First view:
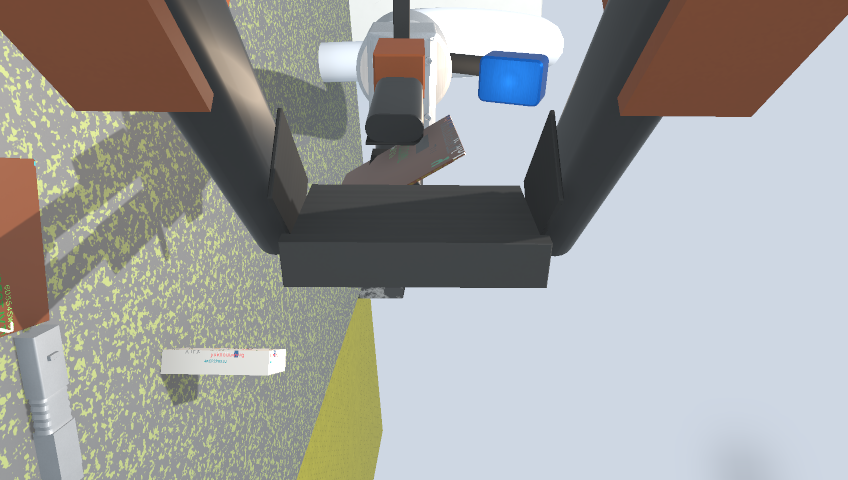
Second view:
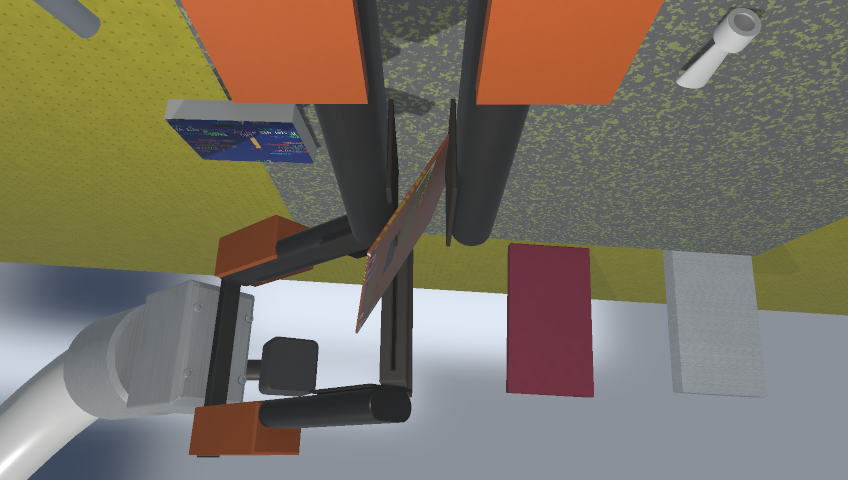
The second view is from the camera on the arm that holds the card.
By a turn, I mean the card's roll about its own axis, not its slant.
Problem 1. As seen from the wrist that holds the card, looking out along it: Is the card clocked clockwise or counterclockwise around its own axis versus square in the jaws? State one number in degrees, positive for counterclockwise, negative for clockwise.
-30.4
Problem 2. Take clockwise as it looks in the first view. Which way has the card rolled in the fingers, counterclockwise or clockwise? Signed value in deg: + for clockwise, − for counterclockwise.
-30.4
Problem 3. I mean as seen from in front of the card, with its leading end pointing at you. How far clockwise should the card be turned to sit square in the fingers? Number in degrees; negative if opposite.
30.4
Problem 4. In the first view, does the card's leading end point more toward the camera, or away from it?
Toward
